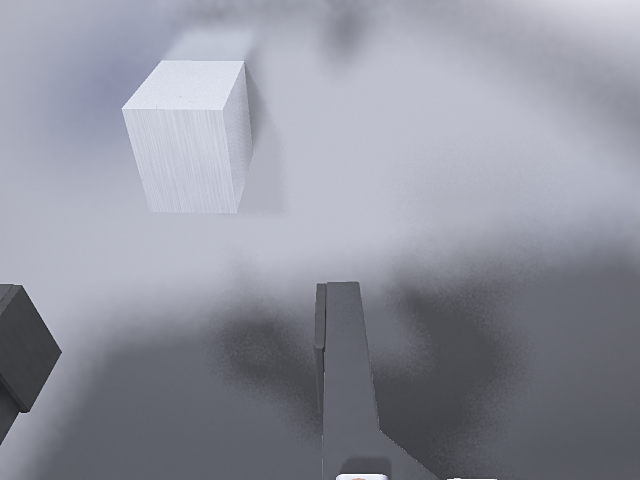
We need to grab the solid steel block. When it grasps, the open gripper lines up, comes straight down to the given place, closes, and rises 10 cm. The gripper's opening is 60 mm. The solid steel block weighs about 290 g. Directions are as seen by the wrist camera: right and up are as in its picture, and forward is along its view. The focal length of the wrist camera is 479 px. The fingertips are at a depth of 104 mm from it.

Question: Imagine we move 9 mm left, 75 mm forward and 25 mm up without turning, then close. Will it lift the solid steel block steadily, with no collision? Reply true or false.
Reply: false

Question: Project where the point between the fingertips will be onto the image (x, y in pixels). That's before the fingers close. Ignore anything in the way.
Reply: (213, 217)

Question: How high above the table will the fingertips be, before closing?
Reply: 18 mm

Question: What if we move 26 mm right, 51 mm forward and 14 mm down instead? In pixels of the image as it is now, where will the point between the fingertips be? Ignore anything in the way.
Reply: (307, 336)

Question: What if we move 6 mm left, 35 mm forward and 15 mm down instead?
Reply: (195, 350)

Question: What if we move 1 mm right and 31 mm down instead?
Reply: (182, 464)

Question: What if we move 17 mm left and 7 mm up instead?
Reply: (98, 287)

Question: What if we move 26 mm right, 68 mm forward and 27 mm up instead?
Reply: (309, 211)
